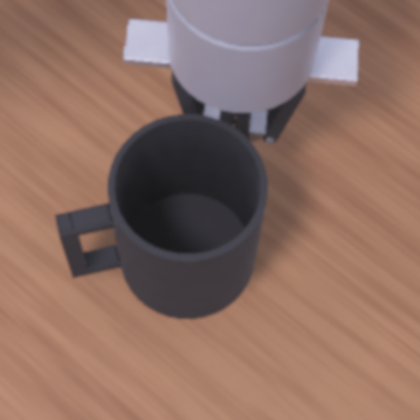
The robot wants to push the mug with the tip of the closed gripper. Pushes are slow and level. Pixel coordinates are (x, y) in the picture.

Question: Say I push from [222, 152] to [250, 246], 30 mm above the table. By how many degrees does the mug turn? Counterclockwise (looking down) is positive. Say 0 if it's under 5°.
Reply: -35

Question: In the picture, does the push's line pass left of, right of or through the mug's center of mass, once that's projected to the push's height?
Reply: Right of it

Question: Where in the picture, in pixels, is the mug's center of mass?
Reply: [176, 229]

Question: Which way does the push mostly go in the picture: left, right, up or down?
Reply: down
